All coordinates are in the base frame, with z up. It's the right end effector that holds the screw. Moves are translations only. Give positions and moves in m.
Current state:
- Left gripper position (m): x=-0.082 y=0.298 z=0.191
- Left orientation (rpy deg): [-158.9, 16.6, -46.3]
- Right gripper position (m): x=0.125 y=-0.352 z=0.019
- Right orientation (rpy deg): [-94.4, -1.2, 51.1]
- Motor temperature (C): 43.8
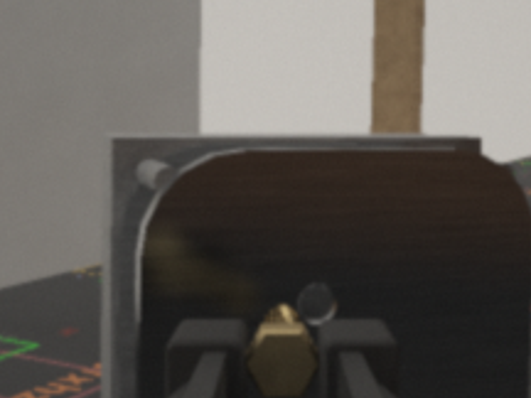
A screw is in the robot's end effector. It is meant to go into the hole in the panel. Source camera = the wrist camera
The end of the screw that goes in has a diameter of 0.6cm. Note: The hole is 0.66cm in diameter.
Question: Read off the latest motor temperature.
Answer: 43.8 C
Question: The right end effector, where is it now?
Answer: x=0.125 y=-0.352 z=0.019
